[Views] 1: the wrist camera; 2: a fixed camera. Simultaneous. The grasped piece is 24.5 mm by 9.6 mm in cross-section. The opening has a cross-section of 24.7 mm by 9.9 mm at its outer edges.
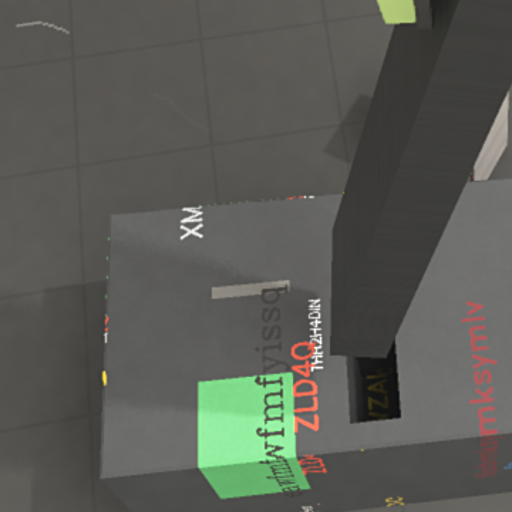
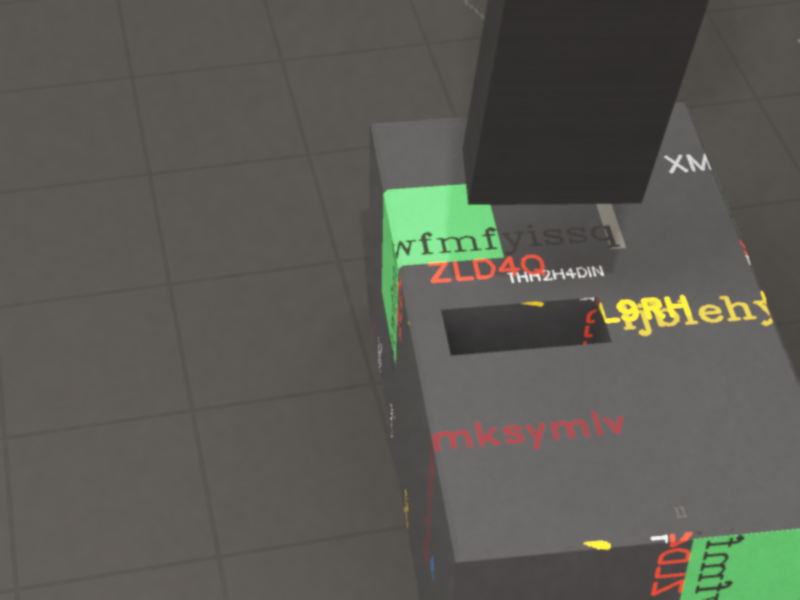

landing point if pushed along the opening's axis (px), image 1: (370, 354)
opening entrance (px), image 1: (371, 360)
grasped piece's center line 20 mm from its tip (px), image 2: (572, 93)
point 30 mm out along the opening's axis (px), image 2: (541, 176)

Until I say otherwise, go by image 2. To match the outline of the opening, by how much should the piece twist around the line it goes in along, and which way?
Anticlockwise, 4°.

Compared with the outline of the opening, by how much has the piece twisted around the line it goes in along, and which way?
Clockwise, 4°.
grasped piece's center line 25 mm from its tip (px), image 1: (382, 228)

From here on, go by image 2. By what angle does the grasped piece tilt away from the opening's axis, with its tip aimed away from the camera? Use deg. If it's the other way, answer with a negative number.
14

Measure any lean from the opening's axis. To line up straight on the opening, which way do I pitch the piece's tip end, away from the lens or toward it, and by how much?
Toward the lens, 14°
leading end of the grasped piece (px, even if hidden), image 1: (357, 295)
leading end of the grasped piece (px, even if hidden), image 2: (550, 180)
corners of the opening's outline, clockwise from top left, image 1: (343, 306), (392, 301), (401, 418), (349, 423)
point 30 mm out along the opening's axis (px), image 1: (357, 300)
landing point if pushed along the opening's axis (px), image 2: (534, 324)
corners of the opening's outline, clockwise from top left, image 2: (440, 309), (598, 297), (611, 342), (450, 355)
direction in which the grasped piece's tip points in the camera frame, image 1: [-0.29, 0.49, 0.82]

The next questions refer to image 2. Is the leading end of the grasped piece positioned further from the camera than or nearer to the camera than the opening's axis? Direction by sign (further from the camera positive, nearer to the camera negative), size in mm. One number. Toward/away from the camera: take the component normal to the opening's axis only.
0.4

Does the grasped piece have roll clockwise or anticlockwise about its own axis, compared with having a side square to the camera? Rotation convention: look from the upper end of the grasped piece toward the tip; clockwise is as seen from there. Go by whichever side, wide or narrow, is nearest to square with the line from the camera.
anticlockwise
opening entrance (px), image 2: (525, 325)

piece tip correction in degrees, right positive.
5
